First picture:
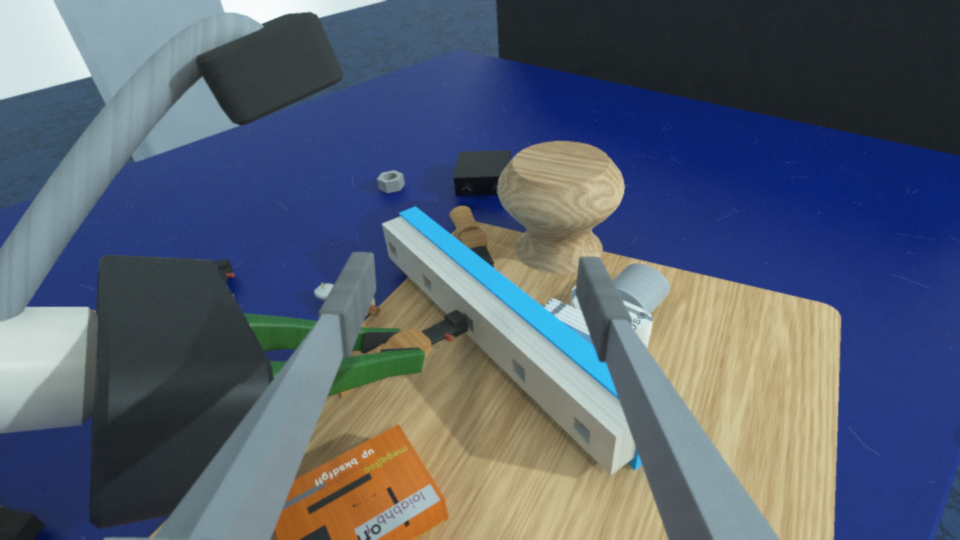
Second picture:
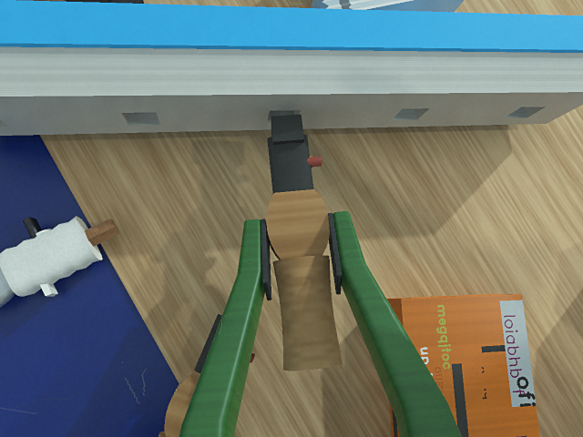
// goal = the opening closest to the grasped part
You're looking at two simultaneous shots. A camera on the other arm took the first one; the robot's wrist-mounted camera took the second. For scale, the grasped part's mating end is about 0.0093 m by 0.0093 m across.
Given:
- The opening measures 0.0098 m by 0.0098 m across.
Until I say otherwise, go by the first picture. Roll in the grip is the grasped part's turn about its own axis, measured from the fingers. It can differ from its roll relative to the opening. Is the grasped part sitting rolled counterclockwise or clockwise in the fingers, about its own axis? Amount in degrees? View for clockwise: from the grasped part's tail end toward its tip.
5° clockwise
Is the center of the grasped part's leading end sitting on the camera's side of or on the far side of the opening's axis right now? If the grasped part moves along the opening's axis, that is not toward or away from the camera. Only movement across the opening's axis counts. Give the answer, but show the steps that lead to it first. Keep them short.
The first picture: tip at [462, 320], opening at [468, 322]
The second picture: tip at [285, 121], opening at [283, 116]
Let g be the gap along the axis, d the offset away from the first picture's camera, and s the offset downward in the first picture
s ≈ -2.5 mm
In the first picture it looks 1.9 mm out along the axis: 0.93 g + 0.36 d = 1.9
In the second picture it looks 0.6 mm across the axis (right is positive): -0.8 d + 0.6 s = 0.6
Solving: g = 3.1 mm, d = -2.6 mm
So: Camera's side
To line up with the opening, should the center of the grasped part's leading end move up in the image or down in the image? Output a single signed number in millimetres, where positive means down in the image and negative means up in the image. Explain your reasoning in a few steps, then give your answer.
Tip at [462, 320], opening at [468, 322]
Gap along the axis ≈ 3.1 mm
Pushed straight in, it lands at [467, 317]
Its miss has a component of 4.7 px up in the image
Scale that way ≈ 1.86 px/mm
Offset = 4.7 / 1.86 = 2.5 mm
So: 2.5
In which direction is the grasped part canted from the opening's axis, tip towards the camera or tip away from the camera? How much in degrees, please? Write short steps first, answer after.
If it were straight, the grasped part would be seen about 69° from end-on
It's seen about 67° from end-on
Its tail end leans 69 - 67 = 2° towards the camera, so its tip points away from the camera
So: 2° away
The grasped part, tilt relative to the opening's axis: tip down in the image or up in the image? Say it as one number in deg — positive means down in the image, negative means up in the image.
1
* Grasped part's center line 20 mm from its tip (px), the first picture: [431, 335]
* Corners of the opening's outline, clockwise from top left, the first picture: [462, 311], [472, 320], [474, 333], [464, 324]
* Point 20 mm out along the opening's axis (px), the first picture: [436, 339]
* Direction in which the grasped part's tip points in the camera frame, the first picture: [0.81, -0.37, 0.46]
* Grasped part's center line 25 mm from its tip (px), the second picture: [294, 198]
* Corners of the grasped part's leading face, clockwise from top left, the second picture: [271, 116], [300, 114], [298, 126], [271, 128]
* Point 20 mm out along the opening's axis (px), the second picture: [288, 176]
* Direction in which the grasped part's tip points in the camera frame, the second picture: [-0.11, -0.97, 0.20]
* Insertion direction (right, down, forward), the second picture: [-0.09, -0.98, 0.16]
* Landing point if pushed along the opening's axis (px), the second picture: [284, 112]
